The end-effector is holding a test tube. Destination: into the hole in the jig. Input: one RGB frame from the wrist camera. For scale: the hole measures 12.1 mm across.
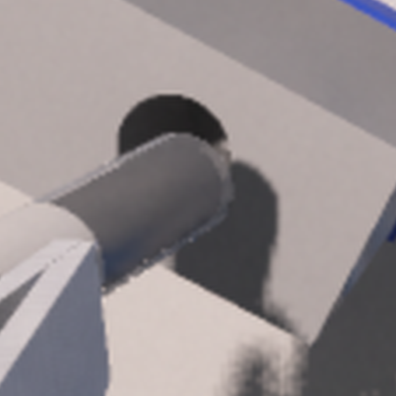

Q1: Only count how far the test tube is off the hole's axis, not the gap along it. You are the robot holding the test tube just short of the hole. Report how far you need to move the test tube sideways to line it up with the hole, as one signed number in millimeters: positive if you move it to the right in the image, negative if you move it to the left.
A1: -5.4 mm
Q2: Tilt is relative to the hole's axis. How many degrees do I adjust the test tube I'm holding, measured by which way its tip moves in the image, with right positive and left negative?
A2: -8.7°
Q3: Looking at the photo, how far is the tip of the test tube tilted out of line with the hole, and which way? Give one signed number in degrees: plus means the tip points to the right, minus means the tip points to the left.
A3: 8.7°
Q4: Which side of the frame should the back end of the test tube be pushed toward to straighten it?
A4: Right
